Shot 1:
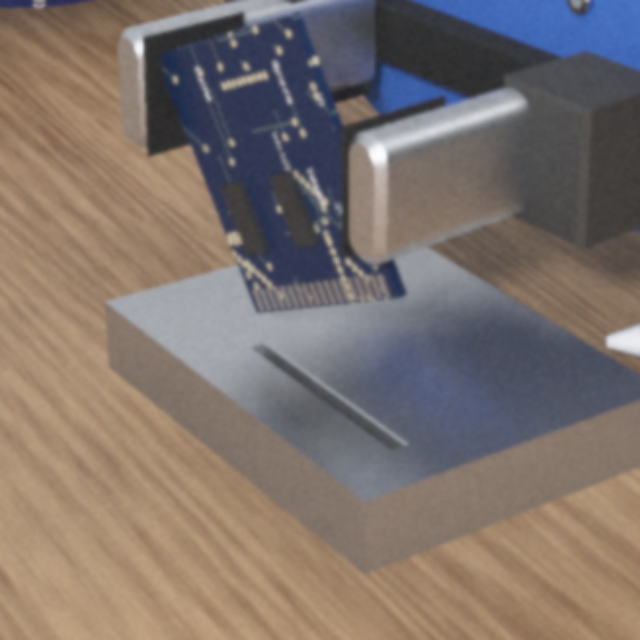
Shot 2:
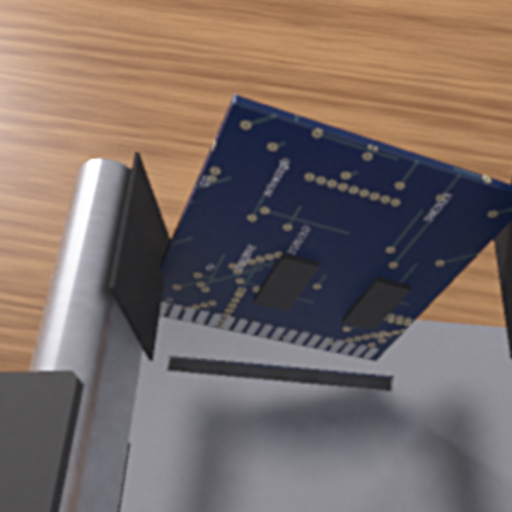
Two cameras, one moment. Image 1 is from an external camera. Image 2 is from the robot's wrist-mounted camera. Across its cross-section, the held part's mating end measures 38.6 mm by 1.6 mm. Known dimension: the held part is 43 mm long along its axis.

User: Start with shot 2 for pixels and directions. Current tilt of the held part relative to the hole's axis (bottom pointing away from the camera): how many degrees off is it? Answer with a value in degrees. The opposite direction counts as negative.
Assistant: -1
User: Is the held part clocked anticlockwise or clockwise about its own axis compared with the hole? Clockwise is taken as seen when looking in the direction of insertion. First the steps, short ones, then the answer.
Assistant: Across its bottom, its midline runs from (141, 308) to (374, 357)
Matched to the hole, that would run from (144, 297) to (374, 368)
So it's rolled about 6° anticlockwise
Answer: Anticlockwise
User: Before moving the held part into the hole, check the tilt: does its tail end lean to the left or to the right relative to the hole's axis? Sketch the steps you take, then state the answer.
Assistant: Bottom at (265, 334)
30 mm back along its center line: (346, 218)
If it were straight, that would be at (243, 227)
The difference has a component of 104.0 px to the right
At about 8.01 px/mm, that's 104.0 / 8.01 = 13.0 mm
Its tail end leans asin(13.0 / 30) = 26° that way, so its bottom points to the left
Answer: Right
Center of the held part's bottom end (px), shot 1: (328, 304)
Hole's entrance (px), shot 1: (325, 393)
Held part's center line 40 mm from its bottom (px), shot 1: (232, 55)
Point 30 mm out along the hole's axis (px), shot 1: (324, 214)
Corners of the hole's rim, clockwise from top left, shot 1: (251, 346), (263, 342), (405, 443), (392, 448)
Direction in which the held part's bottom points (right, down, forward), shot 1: [0.34, 0.93, 0.17]
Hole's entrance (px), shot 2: (279, 373)
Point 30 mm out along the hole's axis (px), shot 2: (263, 290)
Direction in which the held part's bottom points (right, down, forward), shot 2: [-0.42, 0.58, 0.70]
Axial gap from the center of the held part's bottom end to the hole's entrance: 15.6 mm
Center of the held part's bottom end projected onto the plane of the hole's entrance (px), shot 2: (272, 373)
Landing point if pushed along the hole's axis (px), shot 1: (329, 395)
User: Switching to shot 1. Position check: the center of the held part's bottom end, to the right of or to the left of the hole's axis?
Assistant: Right
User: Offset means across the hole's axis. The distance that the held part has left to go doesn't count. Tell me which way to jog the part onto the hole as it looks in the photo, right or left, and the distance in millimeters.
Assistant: Left, 0.6 millimeters
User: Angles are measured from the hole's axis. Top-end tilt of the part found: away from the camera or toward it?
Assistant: The top end is tilted 16° away from the camera.
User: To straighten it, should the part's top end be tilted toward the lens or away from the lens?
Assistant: Toward the lens, 16 degrees.
